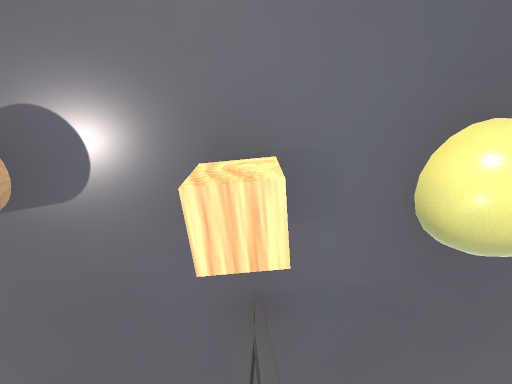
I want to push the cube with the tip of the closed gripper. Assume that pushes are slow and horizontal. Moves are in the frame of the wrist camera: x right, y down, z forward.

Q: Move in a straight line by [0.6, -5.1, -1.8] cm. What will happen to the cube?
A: It slides, and turns counterclockwise by about 10° (seen from above).

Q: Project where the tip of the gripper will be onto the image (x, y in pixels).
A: [265, 224]

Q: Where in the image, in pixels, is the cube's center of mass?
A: [240, 210]

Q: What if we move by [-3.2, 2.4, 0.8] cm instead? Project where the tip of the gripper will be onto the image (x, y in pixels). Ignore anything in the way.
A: [199, 347]

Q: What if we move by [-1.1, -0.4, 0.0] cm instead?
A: [235, 305]
